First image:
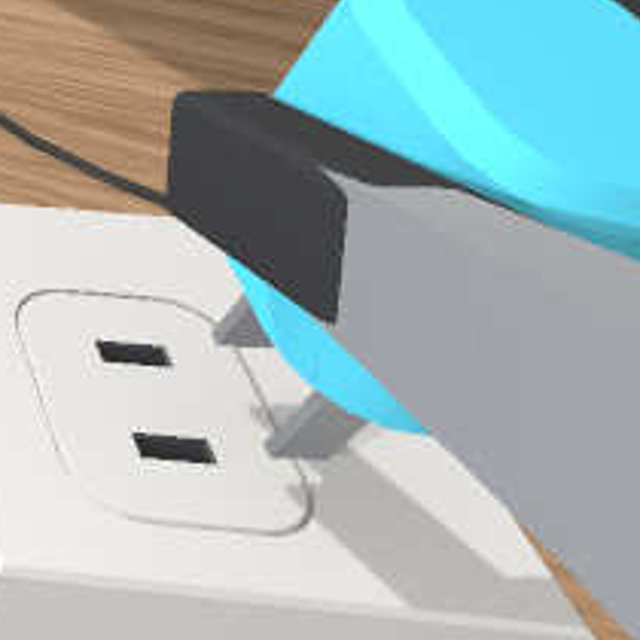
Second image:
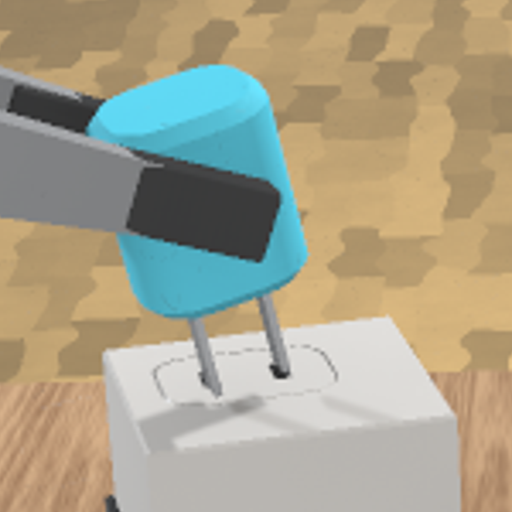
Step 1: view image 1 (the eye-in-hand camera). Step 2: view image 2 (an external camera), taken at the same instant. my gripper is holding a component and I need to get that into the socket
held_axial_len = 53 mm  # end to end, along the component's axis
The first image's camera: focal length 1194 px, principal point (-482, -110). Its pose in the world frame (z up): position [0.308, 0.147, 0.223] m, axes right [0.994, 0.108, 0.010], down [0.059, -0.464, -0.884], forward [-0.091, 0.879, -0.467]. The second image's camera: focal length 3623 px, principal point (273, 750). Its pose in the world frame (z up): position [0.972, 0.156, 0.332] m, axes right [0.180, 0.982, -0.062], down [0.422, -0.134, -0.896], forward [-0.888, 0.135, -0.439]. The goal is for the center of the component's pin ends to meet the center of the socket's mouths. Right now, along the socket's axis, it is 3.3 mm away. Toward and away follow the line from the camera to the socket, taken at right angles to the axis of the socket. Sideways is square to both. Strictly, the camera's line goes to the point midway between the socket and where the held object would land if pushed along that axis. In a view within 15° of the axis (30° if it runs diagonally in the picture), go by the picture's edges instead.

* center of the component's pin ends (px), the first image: (265, 396)
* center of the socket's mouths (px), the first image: (153, 399)
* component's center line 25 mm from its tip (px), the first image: (385, 265)
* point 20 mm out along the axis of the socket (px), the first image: (202, 268)
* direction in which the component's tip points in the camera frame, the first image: [-0.07, 0.77, 0.63]
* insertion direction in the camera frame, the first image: [-0.01, 0.88, 0.47]
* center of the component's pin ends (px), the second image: (248, 378)
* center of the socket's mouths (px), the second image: (244, 375)
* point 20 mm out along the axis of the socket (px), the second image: (237, 267)
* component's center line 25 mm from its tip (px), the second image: (214, 251)
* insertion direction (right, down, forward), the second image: [0.06, 0.90, 0.44]
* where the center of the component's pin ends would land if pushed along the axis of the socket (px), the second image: (249, 396)
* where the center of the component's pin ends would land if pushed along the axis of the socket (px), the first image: (256, 416)

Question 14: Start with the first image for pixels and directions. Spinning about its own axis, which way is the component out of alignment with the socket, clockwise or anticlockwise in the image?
It's out anticlockwise.

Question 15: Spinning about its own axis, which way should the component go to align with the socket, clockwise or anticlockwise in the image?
It should go clockwise.

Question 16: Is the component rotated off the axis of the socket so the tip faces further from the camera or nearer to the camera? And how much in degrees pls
further, 6°

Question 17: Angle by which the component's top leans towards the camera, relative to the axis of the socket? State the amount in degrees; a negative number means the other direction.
+6

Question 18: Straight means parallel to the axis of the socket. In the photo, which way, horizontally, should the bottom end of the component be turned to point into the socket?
Right

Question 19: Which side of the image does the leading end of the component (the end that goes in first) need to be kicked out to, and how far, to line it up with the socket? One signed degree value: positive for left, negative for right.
-10°
